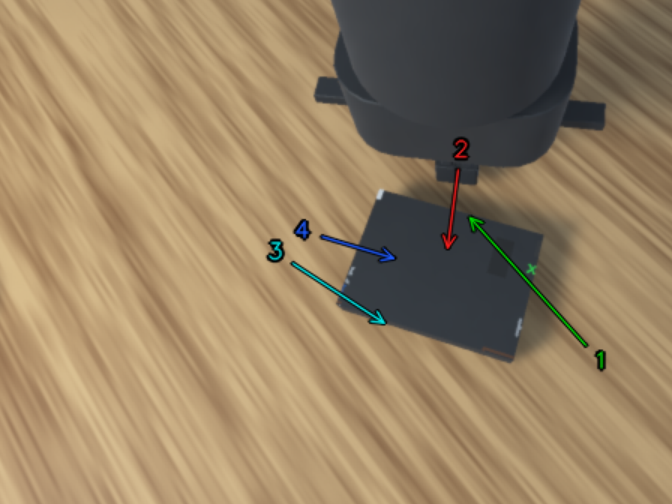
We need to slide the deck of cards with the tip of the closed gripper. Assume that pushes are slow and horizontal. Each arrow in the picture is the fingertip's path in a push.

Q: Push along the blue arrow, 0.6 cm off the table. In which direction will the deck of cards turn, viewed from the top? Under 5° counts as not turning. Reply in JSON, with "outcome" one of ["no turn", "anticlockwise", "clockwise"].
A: {"outcome": "no turn"}
